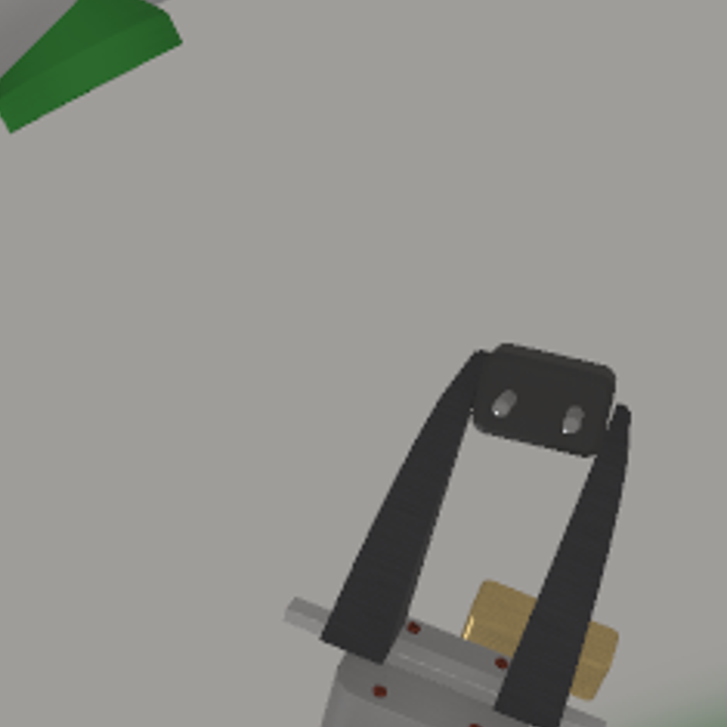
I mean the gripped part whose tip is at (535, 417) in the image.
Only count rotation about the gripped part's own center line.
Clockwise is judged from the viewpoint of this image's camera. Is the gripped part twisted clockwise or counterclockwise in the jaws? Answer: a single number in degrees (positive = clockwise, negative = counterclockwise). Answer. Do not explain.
-8
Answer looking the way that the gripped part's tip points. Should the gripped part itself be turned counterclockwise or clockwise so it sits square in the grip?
Counterclockwise
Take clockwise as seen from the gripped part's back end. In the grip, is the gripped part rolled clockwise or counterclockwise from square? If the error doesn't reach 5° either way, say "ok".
Clockwise
